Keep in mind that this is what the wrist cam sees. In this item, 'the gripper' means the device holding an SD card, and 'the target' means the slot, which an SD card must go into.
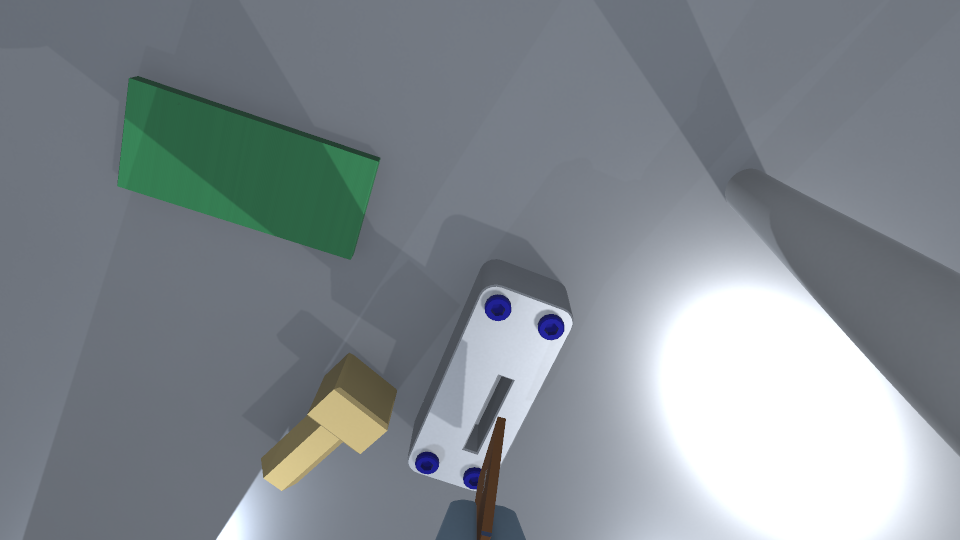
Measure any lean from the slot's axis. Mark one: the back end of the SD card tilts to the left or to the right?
left
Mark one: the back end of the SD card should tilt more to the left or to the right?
right
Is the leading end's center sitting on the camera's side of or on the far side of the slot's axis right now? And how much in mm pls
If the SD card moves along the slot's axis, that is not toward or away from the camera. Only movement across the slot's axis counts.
0 mm
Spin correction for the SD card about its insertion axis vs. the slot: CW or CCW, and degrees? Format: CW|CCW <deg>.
CW 10
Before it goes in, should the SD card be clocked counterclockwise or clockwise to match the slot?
clockwise
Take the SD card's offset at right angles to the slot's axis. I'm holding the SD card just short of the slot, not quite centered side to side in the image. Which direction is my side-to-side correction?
Leftward.
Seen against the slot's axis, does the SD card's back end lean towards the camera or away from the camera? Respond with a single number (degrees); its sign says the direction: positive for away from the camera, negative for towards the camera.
10
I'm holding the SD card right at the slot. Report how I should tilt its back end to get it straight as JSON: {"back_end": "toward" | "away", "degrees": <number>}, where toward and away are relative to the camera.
{"back_end": "toward", "degrees": 10}
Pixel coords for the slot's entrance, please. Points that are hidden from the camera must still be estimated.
(487, 415)
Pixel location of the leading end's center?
(491, 449)
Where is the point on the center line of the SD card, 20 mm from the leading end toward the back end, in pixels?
(481, 518)
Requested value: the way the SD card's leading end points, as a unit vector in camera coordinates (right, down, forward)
[0.12, -0.55, 0.83]
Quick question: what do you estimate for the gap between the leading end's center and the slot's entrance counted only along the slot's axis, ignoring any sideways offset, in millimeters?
13 mm
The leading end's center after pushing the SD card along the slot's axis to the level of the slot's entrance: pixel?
(492, 417)
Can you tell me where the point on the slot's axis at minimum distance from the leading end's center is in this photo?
(487, 447)
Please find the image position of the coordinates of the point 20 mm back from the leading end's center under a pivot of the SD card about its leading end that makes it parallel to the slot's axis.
(491, 508)
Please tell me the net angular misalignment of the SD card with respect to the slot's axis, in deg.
12°
